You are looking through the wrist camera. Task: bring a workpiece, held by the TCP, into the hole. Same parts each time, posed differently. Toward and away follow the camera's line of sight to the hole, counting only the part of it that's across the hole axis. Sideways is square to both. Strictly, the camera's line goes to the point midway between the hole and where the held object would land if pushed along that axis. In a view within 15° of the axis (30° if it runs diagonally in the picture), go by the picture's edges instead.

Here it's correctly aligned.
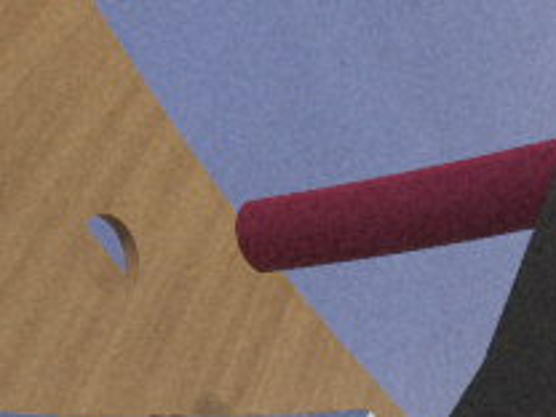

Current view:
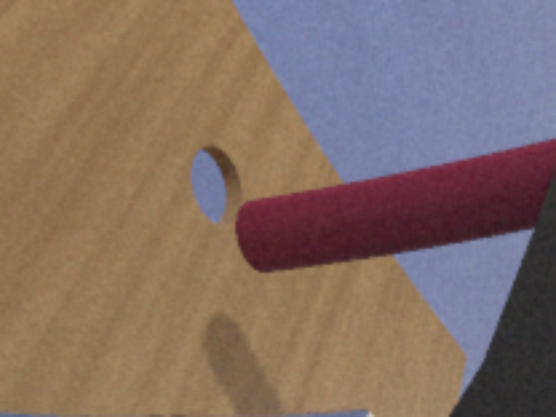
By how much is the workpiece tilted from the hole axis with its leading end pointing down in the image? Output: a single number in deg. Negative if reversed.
1
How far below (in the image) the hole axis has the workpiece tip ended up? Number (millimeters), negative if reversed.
6.5
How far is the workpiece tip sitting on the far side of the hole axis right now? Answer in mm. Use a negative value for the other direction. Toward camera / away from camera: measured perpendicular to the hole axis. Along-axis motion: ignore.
-10.8
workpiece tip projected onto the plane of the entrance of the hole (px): (172, 245)

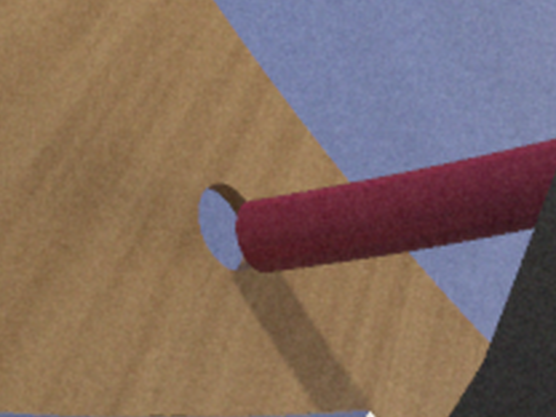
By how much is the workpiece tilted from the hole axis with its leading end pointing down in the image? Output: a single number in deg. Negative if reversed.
-5
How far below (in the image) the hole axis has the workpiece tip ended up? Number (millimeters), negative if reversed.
1.8
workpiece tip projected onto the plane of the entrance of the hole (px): (236, 242)
